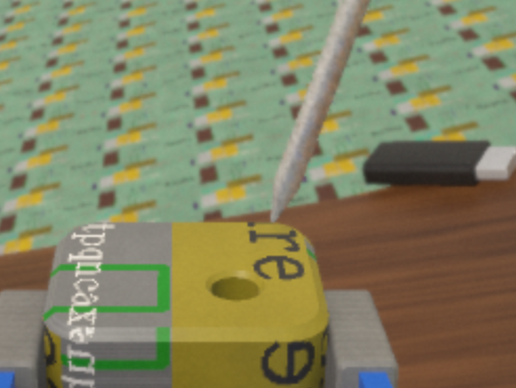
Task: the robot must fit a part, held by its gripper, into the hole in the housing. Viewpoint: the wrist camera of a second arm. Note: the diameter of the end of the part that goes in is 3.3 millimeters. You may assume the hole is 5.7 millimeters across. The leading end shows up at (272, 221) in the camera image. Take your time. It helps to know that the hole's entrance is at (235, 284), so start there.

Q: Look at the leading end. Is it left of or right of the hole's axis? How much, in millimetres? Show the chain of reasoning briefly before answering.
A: Leading end at (272, 221), hole at (235, 284)
Gap along the axis ≈ 2.6 mm
Pushed straight in, it lands at (271, 239)
Its miss has a component of 35.2 px right
Scale that way ≈ 8.3 px/mm
Offset = 35.2 / 8.3 = 4.2 mm
=> Right, 4.2 mm

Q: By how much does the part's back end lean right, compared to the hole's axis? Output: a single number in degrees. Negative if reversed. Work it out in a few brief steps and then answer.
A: Leading end at (272, 221)
20 mm back along its center line: (328, 73)
If it were straight, that would be at (278, 70)
The difference has a component of 50.9 px right
At about 8.49 px/mm, that's 50.9 / 8.49 = 6.0 mm
Its back end leans asin(6.0 / 20) = 17° that way, so its leading end points left
=> 17

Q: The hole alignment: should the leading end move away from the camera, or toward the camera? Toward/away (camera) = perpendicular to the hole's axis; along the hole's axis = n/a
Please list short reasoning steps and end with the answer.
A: Leading end at (272, 221), hole at (235, 284)
Gap along the axis ≈ 2.6 mm
Pushed straight in, it lands at (271, 239)
Its miss has a component of 46.4 px away from the camera
Scale that way ≈ 4.08 px/mm
Offset = 46.4 / 4.08 = 11.4 mm
=> Toward

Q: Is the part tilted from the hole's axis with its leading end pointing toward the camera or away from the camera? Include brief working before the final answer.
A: If it were straight, the part would be seen about 63° from end-on
It's seen about 71° from end-on
Its back end leans 71 - 63 = 8° away from the camera, so its leading end points toward the camera
=> Toward
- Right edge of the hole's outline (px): (259, 285)
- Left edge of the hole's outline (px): (210, 283)
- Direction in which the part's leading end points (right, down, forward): [-0.31, 0.91, 0.28]
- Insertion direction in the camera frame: [0.00, 0.92, 0.39]
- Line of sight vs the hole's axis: 59°
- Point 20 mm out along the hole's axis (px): (239, 126)
